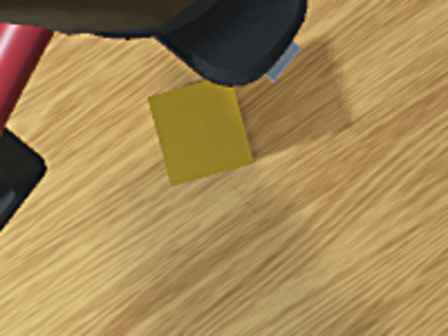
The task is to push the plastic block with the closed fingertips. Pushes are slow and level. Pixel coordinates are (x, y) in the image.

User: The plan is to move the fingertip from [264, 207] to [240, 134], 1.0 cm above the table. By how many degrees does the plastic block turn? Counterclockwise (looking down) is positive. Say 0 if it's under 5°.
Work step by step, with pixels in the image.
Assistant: In the image, it goes mostly up.
The center of mass is at [201, 130].
The push's line passes right of the center of mass.
Pushing up, right of the center of mass, turns it counterclockwise.
Answer: 45
